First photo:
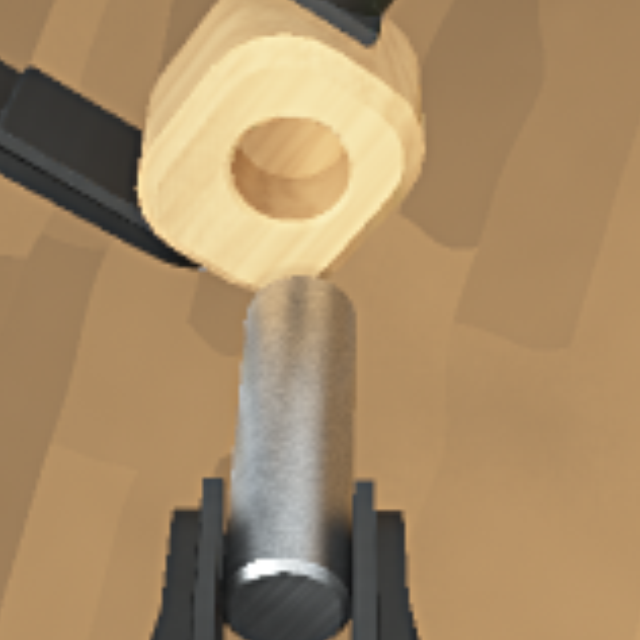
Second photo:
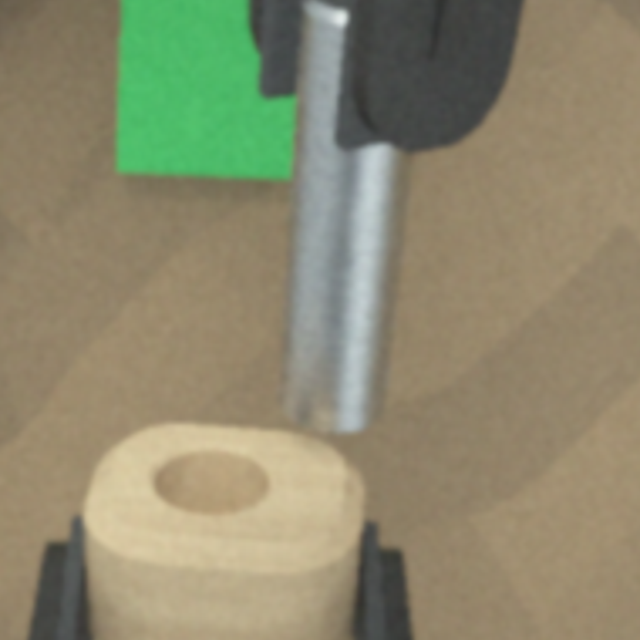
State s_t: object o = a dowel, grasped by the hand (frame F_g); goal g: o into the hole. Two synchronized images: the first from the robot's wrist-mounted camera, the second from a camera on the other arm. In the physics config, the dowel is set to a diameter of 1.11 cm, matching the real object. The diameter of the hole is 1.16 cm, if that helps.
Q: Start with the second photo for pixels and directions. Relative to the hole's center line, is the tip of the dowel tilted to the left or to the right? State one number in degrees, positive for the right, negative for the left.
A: -1
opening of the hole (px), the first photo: [290, 173]
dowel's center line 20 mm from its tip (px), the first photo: [294, 443]
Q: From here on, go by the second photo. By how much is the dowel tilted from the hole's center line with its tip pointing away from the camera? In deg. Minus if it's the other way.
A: 1
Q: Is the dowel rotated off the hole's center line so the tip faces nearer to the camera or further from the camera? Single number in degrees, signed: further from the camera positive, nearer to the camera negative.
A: 1
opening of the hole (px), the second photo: [212, 477]
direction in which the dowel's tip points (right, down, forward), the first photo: [0.02, -0.67, 0.74]
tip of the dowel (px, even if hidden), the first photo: [301, 317]
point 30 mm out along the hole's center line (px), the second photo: [217, 196]
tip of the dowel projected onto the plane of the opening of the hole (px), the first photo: [302, 298]
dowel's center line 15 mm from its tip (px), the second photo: [342, 278]
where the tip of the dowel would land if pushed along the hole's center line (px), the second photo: [329, 433]
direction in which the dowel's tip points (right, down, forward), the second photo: [-0.04, 0.78, 0.62]
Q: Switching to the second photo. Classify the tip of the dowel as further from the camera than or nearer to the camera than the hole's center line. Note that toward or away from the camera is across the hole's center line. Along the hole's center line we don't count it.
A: further
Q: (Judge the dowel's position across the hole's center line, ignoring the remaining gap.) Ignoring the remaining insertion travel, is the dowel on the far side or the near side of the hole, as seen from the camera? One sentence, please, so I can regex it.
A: It is on the far side.
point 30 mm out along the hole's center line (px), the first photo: [284, 362]
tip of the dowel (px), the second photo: [331, 408]
